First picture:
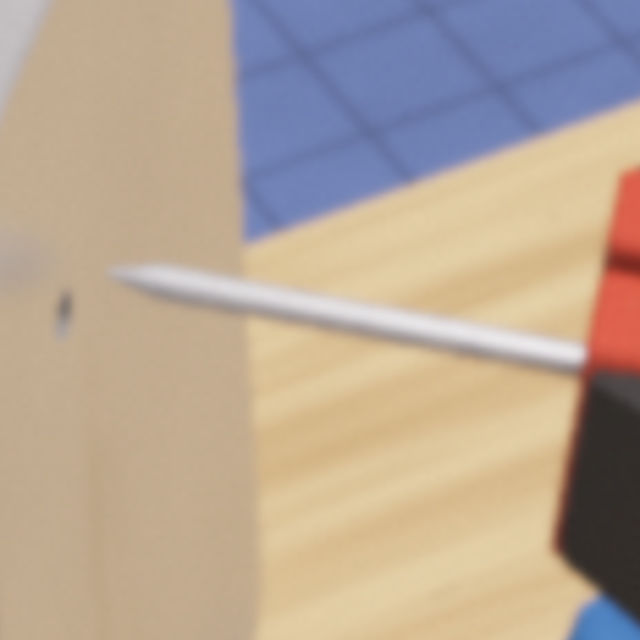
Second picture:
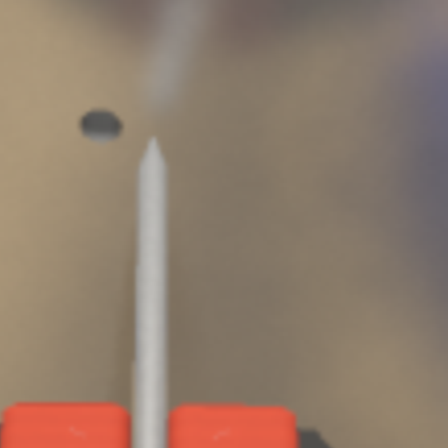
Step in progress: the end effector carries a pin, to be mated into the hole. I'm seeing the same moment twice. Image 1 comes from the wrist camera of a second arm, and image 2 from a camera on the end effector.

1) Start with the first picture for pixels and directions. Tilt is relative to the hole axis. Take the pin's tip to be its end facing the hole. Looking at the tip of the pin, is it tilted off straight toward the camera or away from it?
Toward
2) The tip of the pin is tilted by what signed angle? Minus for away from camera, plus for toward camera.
+8°
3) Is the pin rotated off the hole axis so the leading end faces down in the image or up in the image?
Up
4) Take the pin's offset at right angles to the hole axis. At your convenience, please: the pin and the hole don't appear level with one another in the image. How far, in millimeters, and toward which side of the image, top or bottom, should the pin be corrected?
Toward the bottom, 2.9 mm
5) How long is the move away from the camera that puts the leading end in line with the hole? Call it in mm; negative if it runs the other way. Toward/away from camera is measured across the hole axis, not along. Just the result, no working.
-2.9
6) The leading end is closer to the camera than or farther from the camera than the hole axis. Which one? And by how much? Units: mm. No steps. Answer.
Farther, 2.9 mm
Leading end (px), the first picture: (106, 272)
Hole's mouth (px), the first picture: (64, 315)
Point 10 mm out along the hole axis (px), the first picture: (229, 338)
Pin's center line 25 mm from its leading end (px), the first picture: (522, 350)
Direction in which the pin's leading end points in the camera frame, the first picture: [-0.98, -0.18, 0.09]
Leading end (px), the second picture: (153, 138)
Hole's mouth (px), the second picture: (101, 126)
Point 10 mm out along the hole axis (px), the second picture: (87, 211)
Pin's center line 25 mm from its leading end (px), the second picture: (149, 422)
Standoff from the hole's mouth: 1.5 mm
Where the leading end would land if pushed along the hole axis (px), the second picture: (154, 127)
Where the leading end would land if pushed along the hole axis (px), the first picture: (82, 269)
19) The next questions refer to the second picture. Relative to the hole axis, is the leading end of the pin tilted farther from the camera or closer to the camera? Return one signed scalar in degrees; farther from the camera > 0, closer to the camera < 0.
-7
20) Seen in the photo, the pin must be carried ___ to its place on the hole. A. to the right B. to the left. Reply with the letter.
B
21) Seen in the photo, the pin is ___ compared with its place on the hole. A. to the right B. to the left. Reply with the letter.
A
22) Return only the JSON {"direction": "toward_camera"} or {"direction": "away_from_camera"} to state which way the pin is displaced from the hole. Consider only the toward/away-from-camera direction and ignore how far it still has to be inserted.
{"direction": "toward_camera"}
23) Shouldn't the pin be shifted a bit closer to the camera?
No
